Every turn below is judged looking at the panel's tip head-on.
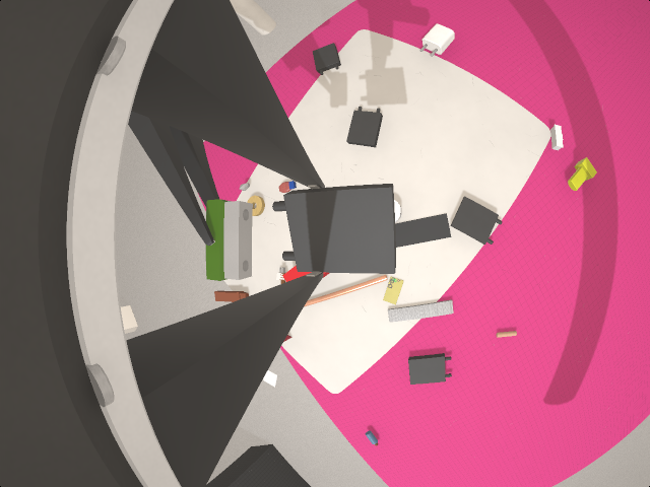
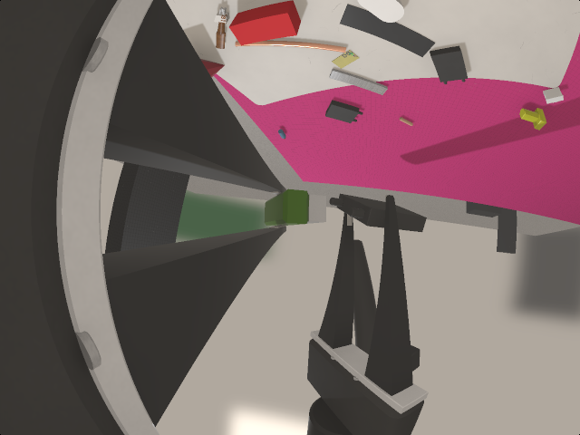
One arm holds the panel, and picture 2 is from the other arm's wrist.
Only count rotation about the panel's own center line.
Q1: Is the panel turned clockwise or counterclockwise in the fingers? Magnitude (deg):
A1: clockwise, 20.6 degrees

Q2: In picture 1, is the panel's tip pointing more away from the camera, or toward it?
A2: away
